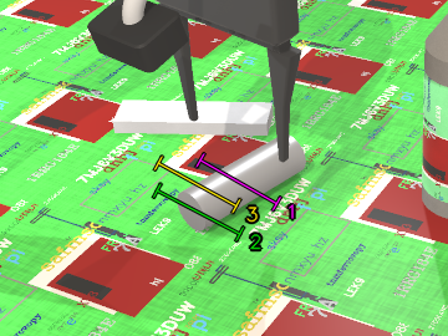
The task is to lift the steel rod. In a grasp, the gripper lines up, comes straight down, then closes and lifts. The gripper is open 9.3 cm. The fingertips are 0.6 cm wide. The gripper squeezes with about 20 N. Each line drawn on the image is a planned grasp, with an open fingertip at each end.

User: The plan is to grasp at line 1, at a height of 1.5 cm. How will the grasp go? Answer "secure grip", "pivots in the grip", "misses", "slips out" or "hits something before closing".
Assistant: secure grip
